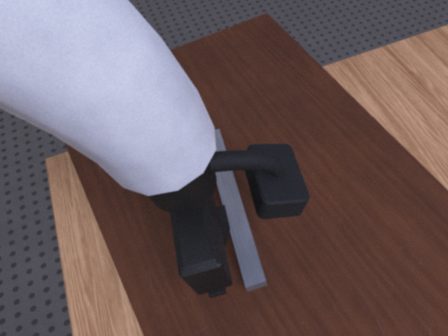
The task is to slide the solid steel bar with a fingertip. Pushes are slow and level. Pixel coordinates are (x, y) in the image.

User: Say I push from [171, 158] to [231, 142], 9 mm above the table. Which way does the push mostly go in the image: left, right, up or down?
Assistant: right

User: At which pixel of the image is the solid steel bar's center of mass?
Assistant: [231, 201]

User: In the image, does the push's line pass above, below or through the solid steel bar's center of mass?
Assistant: Above it

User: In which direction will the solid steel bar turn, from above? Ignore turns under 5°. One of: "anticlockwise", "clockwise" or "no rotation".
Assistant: clockwise
